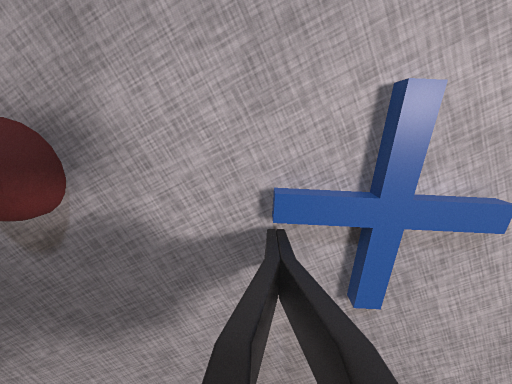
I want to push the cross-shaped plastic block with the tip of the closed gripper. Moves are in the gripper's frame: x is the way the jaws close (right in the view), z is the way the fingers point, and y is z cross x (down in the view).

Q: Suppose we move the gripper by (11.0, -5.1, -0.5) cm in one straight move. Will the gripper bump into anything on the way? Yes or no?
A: Yes
